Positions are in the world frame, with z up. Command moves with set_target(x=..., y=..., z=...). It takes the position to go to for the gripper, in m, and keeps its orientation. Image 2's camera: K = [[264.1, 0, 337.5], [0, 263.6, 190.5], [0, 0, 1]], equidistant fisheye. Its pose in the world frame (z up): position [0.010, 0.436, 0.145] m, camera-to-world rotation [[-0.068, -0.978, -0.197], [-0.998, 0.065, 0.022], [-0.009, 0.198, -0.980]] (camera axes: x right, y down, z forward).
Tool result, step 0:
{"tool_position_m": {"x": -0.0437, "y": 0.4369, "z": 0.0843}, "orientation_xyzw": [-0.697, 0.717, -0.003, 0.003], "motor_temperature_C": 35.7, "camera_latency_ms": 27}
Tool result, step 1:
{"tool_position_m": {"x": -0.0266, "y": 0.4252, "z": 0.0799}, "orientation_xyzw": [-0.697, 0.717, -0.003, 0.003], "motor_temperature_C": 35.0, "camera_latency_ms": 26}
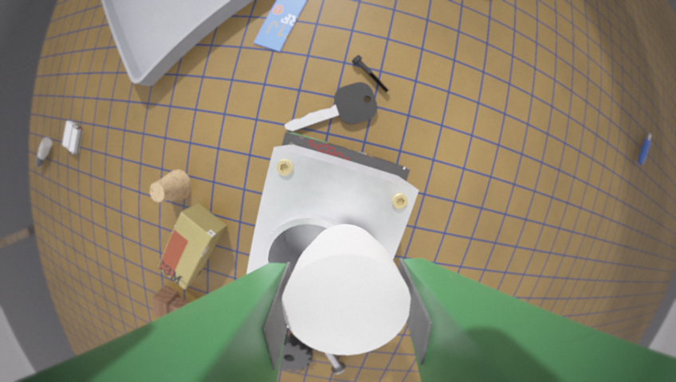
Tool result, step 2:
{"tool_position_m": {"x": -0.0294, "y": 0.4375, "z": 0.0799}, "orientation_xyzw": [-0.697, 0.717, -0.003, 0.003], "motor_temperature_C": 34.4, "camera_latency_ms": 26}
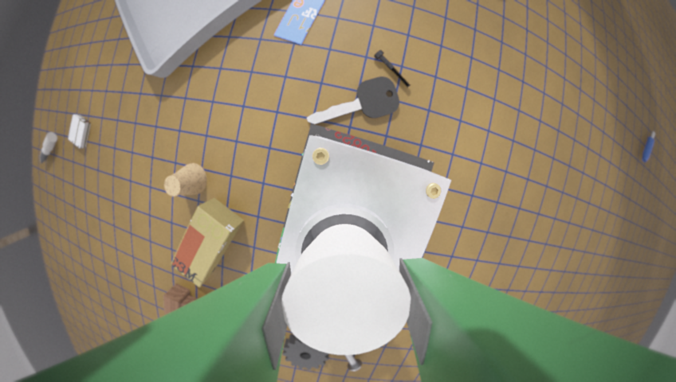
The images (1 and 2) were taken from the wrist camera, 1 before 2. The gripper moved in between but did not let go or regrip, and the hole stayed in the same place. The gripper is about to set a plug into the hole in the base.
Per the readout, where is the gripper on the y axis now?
0.4375 m

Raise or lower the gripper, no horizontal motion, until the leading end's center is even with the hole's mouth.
set_target(x=-0.0294, y=0.4375, z=0.0798)

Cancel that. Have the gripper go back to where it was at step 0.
set_target(x=-0.0437, y=0.4369, z=0.0843)
